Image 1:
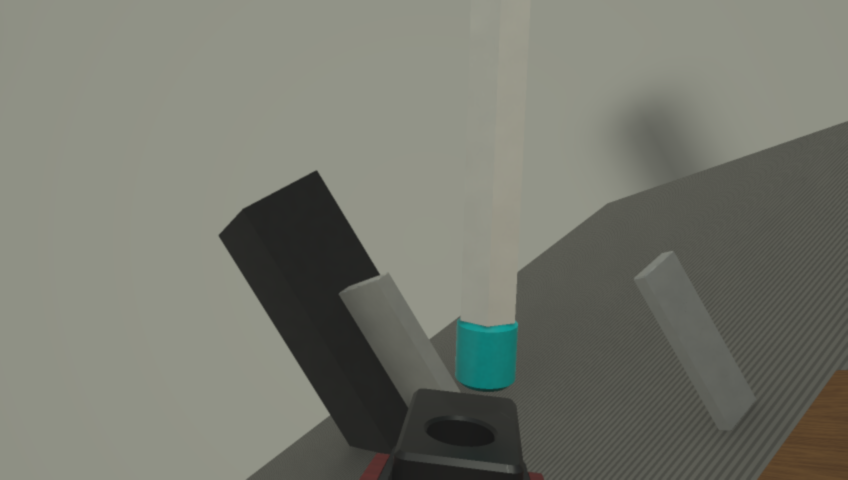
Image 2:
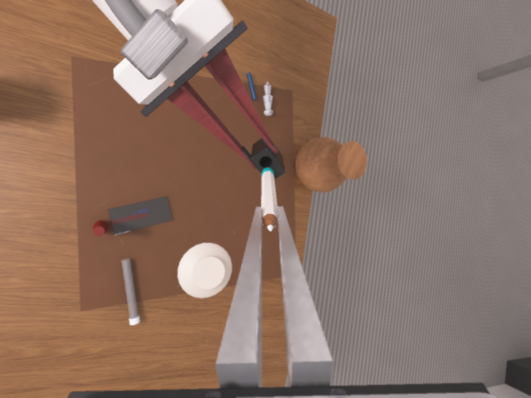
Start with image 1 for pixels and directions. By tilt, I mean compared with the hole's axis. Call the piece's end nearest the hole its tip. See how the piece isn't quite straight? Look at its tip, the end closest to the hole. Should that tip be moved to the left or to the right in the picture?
Left
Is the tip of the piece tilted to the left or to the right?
The tip is tilted to the right.
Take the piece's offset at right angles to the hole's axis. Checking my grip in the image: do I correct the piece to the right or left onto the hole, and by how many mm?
Left, 3.2 mm
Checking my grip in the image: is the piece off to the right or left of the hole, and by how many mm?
Right, 3.2 mm
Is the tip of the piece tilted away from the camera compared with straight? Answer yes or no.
yes
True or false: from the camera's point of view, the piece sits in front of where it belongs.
False
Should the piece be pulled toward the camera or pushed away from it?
pulled
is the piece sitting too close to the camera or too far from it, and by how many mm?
too far from the camera, 7.3 mm
